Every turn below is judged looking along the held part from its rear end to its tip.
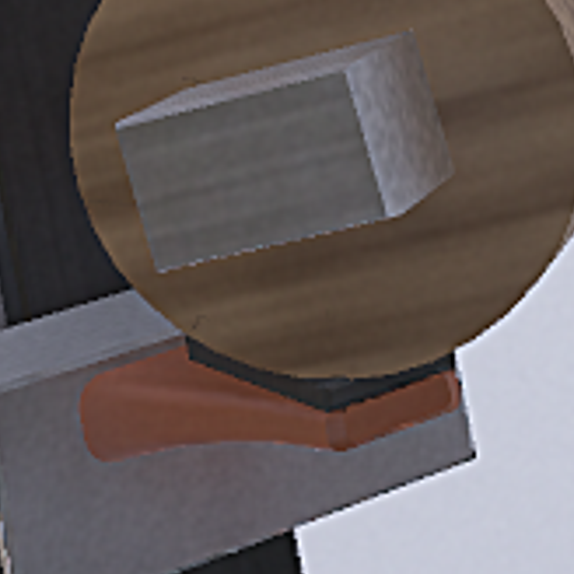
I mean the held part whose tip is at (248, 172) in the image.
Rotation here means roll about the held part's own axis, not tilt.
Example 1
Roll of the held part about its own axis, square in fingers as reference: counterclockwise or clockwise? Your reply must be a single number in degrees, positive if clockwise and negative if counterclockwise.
+5.7
